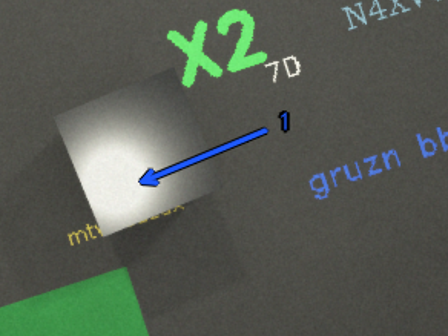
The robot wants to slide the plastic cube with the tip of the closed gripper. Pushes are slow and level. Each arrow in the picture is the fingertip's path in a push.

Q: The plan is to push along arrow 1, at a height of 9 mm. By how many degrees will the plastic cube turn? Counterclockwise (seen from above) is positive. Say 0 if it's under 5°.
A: -43
